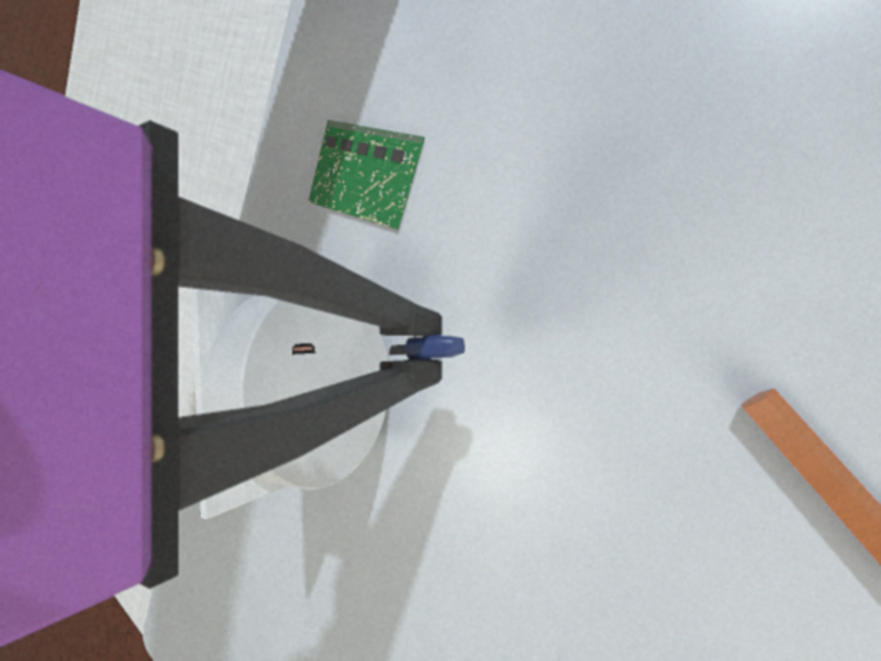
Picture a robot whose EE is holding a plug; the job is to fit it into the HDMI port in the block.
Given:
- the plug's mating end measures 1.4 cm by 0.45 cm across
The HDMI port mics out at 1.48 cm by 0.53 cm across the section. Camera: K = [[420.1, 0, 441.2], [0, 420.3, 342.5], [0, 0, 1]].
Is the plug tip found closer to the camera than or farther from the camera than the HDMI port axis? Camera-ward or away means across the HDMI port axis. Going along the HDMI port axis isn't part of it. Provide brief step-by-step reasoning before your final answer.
Tip at (397, 350), HDMI port at (303, 348)
Gap along the axis ≈ 47.1 mm
Pushed straight in, it lands at (317, 352)
Its miss has a component of 13.9 px farther from the camera
Scale that way ≈ 1.55 px/mm
Offset = 13.9 / 1.55 = 9.0 mm
Final answer: farther
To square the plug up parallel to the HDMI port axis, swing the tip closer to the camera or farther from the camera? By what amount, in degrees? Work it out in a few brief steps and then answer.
Tip at (397, 350)
20 mm back along its center line: (438, 347)
If it were straight, that would be at (437, 349)
The difference has a component of 0.5 px farther from the camera
At about 1.16 px/mm, that's 0.5 / 1.16 = 0.4 mm
Its back end leans asin(0.4 / 20) = 1° that way, so its tip points closer to the camera
Final answer: 1 degree farther
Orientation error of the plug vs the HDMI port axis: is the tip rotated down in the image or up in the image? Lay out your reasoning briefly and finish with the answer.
Tip at (397, 350)
20 mm back along its center line: (438, 347)
If it were straight, that would be at (437, 349)
The difference has a component of 1.9 px up in the image
At about 2.41 px/mm, that's 1.9 / 2.41 = 0.8 mm
Its back end leans asin(0.8 / 20) = 2° that way, so its tip points down in the image
Final answer: down
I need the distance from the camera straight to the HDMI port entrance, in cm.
20.9 cm
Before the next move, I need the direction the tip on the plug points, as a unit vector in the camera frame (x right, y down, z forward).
[-0.89, 0.07, 0.45]
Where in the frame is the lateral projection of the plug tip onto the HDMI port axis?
(385, 346)
